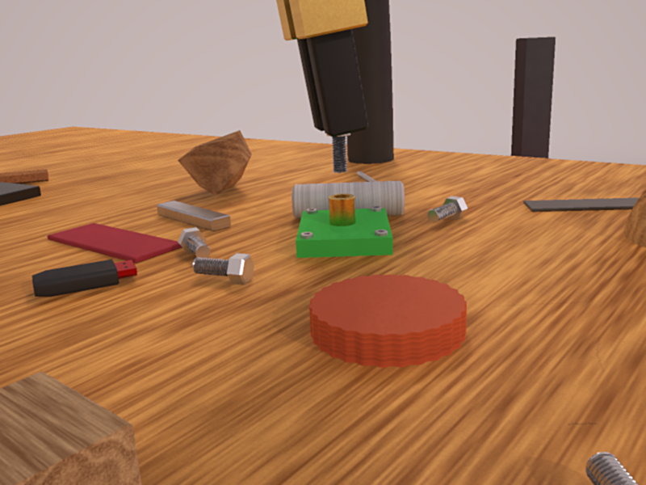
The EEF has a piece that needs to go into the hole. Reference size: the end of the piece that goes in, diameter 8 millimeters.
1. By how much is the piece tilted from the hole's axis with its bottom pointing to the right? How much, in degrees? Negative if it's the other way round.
0
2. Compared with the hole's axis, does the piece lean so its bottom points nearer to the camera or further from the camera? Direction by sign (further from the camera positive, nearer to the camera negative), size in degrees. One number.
0
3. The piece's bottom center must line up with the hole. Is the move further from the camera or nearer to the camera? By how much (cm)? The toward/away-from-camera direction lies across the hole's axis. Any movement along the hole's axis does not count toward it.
Can't tell exactly from this view: somewhere between 0.3 cm nearer and 0.7 cm further. A closer look or another angle would help.
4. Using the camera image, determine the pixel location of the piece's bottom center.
(340, 171)
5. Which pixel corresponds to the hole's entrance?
(341, 196)
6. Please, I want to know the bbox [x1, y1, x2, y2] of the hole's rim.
[333, 194, 349, 198]
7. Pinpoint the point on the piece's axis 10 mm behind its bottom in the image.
(339, 153)
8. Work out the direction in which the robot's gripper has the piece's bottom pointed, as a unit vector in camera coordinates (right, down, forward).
[0.04, 0.96, 0.29]
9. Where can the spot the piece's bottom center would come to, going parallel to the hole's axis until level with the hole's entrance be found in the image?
(341, 196)
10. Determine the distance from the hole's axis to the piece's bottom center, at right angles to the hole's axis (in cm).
0.0 cm
